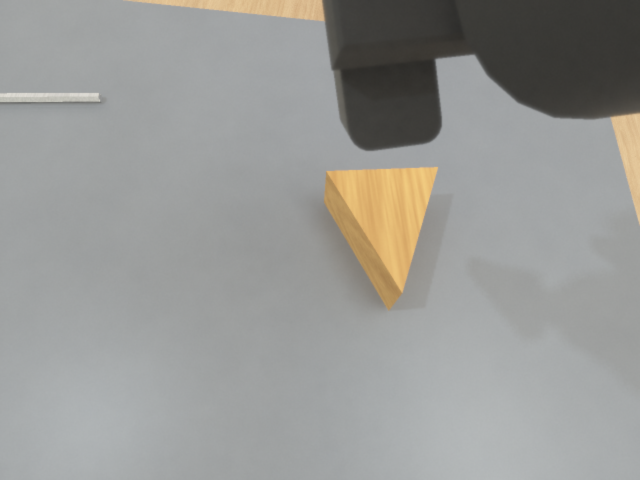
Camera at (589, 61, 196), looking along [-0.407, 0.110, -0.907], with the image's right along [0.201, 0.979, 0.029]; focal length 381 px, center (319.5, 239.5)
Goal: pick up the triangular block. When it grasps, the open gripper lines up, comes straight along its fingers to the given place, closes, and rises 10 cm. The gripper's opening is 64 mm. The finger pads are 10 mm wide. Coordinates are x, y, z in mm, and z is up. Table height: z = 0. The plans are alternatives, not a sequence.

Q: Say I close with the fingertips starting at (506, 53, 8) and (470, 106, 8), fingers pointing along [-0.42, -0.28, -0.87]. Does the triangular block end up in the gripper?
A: No.

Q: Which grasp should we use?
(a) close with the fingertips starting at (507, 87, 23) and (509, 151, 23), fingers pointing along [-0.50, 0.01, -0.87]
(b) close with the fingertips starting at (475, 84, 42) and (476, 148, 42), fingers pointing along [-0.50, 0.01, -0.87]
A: (a)

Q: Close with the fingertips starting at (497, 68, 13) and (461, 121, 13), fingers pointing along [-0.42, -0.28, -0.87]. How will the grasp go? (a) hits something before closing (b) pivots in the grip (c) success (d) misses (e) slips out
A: e
